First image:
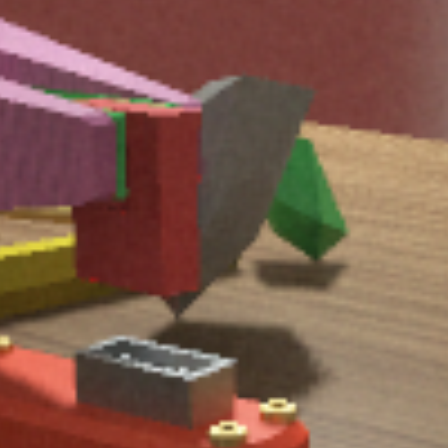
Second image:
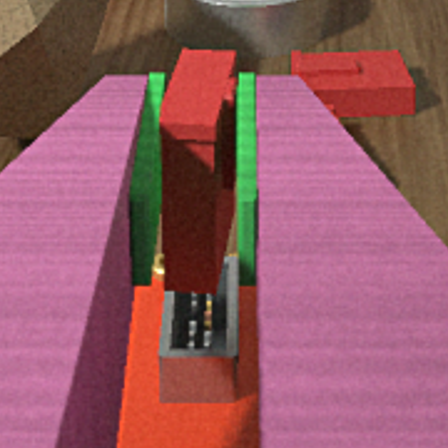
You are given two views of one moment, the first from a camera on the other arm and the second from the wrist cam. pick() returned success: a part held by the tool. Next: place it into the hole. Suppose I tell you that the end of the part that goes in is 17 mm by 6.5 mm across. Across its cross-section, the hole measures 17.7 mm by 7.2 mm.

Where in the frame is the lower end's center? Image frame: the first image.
[136, 284]

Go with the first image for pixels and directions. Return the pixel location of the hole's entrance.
[154, 356]

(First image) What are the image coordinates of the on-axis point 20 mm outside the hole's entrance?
[151, 212]

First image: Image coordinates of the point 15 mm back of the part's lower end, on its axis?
[133, 173]

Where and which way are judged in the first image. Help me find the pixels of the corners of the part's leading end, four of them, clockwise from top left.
[75, 278], [112, 271], [199, 290], [163, 298]

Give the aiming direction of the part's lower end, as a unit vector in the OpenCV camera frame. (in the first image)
[-0.04, 0.96, 0.28]

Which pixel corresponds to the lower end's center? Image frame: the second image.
[201, 250]

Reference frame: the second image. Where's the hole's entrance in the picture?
[200, 303]

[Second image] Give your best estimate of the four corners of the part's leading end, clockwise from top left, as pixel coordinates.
[187, 210], [234, 213], [216, 296], [163, 292]

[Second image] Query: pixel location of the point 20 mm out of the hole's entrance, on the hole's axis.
[199, 170]

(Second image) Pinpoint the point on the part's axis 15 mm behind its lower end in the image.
[199, 148]

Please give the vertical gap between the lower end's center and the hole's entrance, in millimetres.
10

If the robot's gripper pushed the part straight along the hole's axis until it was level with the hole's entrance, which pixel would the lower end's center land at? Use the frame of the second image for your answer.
[201, 315]

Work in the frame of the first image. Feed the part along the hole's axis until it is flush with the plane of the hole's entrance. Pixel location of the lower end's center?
[138, 353]

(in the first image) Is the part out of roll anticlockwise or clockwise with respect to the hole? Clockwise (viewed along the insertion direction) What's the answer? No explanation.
clockwise

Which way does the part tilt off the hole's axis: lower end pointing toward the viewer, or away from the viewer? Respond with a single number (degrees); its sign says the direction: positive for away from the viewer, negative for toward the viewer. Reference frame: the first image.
-1

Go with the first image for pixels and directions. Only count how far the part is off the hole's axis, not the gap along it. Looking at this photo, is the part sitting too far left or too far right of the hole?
It's sitting too far left.

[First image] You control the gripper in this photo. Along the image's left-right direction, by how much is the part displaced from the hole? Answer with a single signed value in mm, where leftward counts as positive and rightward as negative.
+2 mm

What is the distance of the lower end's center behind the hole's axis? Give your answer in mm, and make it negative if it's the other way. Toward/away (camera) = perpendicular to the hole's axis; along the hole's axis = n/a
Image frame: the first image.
1

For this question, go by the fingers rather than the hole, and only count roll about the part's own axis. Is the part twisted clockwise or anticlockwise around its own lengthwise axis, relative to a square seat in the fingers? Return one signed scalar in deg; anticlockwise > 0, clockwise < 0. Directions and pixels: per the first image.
-7

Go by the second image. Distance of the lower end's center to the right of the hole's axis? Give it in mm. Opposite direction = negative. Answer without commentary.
0

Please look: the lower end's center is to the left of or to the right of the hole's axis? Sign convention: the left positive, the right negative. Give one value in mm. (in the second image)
0

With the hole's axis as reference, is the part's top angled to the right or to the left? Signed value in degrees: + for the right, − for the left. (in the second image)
0
